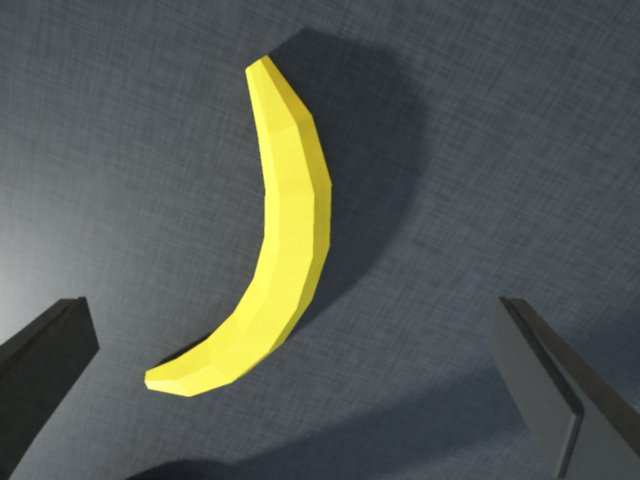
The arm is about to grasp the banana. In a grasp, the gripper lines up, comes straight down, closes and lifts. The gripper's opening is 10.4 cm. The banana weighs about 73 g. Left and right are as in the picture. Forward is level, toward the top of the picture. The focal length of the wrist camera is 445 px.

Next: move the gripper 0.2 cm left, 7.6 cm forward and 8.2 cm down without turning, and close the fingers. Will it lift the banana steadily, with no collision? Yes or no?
No

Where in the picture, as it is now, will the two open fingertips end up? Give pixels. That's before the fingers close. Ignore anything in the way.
(150, 11) and (443, 7)

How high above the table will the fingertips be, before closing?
1.1 cm

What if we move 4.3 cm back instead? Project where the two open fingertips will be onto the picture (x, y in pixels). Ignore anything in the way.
(124, 440) and (468, 442)

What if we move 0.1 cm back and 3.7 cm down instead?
(146, 259) and (454, 259)

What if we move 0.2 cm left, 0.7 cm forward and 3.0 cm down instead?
(129, 249) and (458, 248)
